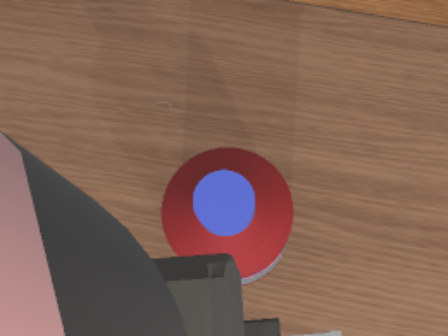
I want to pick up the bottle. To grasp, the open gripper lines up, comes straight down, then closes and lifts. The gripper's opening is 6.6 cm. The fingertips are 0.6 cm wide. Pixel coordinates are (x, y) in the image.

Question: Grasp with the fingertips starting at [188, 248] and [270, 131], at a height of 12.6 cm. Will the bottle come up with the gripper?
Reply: Yes
